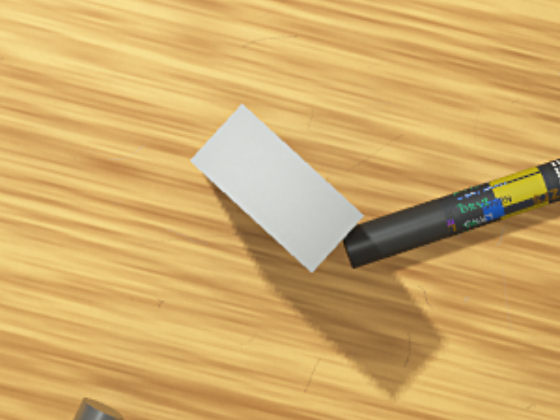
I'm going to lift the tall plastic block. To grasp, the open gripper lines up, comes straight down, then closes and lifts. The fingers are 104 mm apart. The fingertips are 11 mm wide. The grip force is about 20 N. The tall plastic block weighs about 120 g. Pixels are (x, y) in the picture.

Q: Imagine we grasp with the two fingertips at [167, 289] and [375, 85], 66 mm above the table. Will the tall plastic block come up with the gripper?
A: Yes.
